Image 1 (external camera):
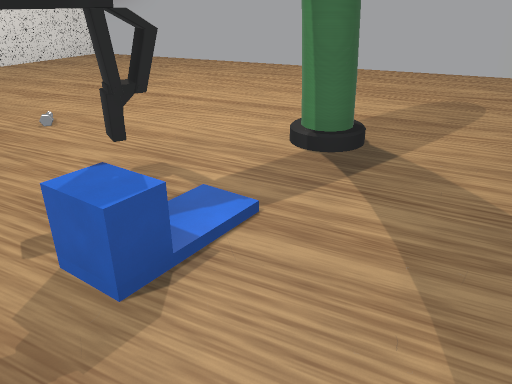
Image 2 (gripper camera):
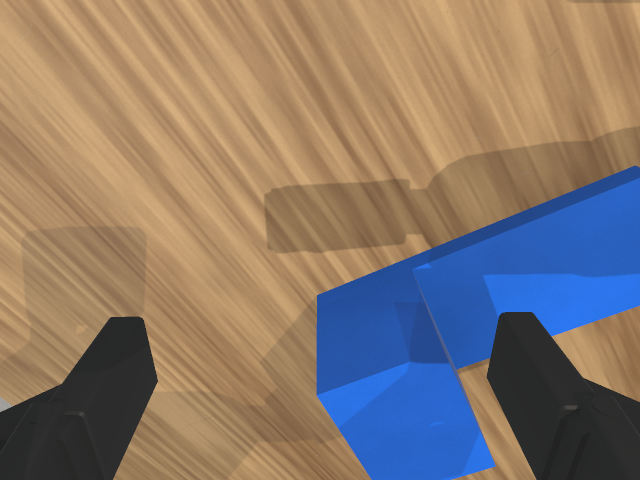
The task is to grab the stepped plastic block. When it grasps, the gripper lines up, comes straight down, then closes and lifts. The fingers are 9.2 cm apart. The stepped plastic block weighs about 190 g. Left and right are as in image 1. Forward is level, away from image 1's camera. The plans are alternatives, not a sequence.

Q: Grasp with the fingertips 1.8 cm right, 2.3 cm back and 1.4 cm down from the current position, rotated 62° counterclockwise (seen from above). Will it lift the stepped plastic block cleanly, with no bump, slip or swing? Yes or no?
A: No

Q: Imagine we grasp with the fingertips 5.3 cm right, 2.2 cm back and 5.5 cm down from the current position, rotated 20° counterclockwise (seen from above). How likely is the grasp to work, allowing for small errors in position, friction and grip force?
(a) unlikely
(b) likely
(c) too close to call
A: b

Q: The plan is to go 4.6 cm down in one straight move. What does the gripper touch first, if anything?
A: Nothing

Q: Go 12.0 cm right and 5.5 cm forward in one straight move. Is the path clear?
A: Yes

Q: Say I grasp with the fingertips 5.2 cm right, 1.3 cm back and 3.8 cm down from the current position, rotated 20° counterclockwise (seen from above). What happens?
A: It's held firmly, and lifts cleanly.

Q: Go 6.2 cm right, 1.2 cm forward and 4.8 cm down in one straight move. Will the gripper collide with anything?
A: Yes
